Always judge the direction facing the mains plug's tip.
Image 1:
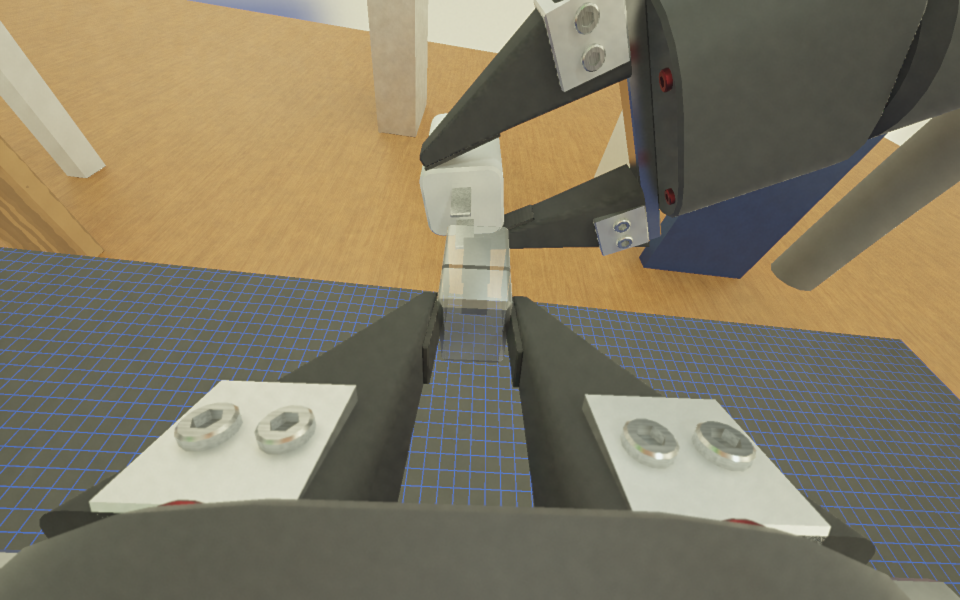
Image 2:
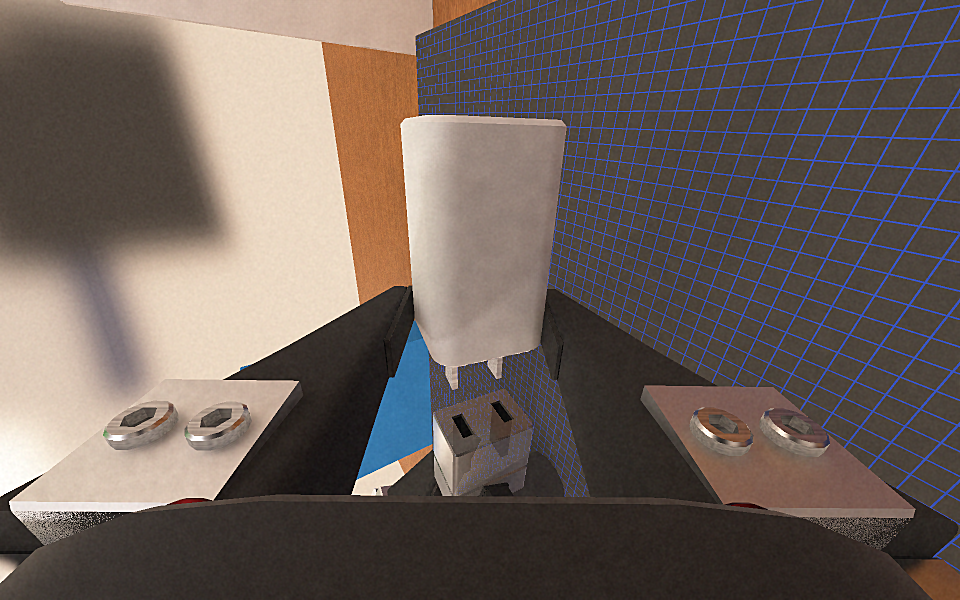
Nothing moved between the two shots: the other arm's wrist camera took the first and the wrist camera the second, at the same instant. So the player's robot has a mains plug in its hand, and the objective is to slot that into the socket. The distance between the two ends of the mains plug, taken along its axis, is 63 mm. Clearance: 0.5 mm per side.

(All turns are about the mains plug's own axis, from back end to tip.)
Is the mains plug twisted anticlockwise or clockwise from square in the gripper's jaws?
clockwise
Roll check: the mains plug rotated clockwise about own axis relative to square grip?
yes
